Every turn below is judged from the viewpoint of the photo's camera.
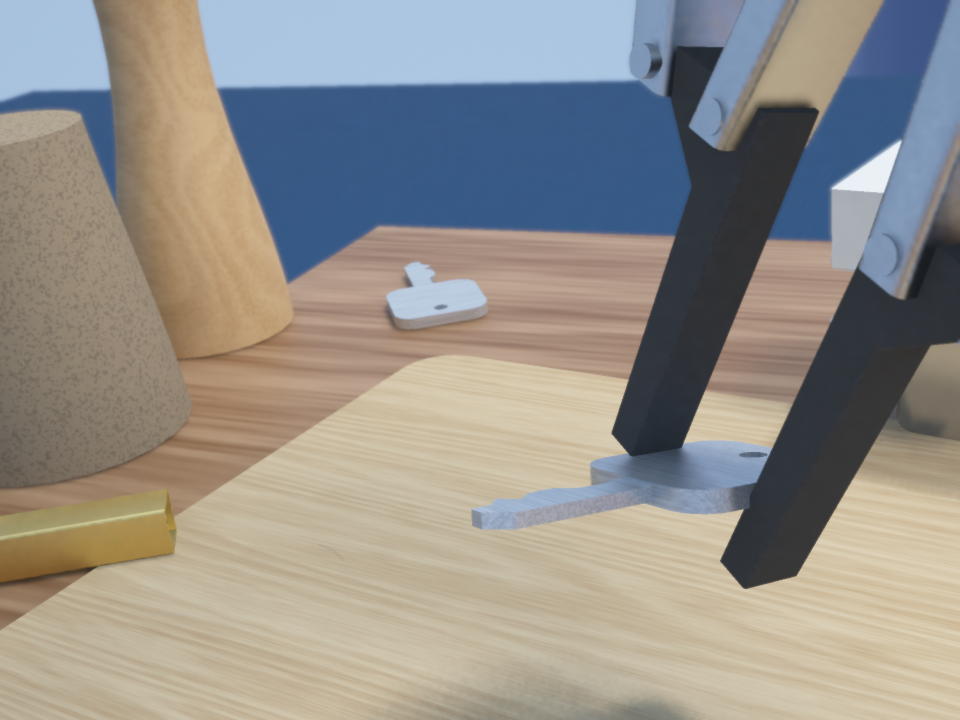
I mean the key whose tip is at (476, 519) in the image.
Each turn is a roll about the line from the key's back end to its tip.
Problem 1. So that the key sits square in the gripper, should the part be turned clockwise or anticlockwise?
clockwise
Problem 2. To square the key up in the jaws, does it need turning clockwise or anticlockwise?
clockwise
